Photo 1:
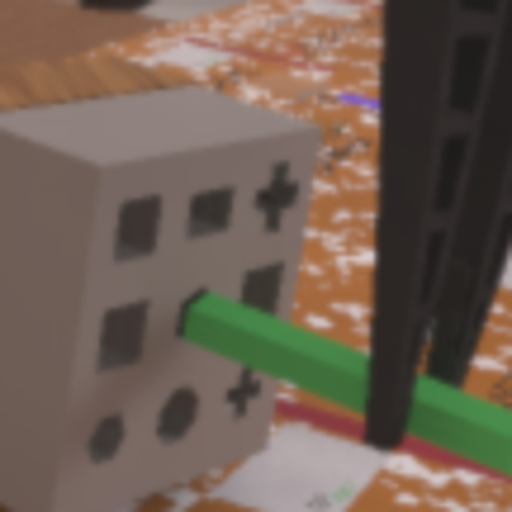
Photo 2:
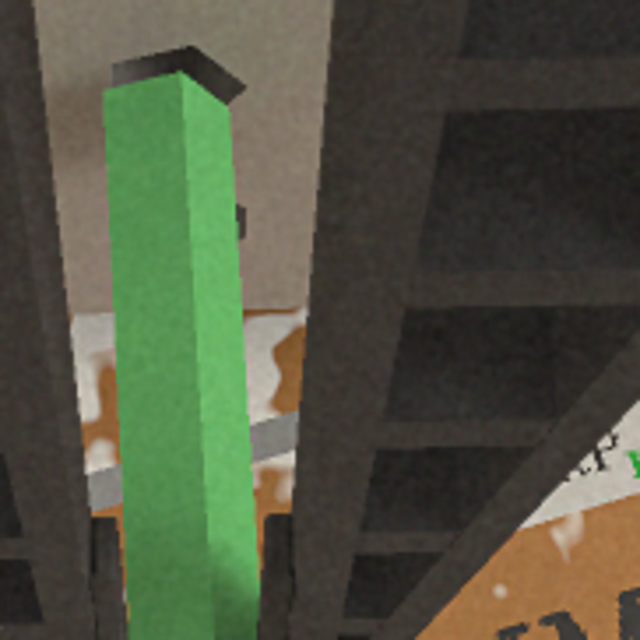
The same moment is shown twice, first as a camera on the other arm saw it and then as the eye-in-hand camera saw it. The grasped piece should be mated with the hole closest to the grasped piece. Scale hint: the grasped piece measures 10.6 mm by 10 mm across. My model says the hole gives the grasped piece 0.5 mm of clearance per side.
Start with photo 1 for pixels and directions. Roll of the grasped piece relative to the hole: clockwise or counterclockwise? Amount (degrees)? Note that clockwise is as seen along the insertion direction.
1.4° clockwise

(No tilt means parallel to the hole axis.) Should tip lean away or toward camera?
away

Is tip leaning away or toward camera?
toward

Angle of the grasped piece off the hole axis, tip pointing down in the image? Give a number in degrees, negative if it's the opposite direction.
0.8

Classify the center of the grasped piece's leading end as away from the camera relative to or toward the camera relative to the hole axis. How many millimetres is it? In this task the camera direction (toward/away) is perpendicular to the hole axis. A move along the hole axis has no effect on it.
1.0 mm toward

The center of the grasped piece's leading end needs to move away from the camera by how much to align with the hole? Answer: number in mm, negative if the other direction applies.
1.0
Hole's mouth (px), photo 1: (194, 316)
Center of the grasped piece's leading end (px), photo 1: (200, 319)
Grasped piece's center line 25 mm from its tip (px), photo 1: (307, 362)
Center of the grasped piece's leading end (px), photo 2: (160, 111)
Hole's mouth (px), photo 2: (172, 89)
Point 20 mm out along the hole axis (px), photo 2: (174, 314)
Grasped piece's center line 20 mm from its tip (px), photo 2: (172, 337)
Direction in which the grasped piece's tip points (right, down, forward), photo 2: [-0.05, -0.97, 0.24]
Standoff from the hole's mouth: 2.2 mm
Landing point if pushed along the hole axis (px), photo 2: (160, 87)
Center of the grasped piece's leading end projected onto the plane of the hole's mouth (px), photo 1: (191, 315)
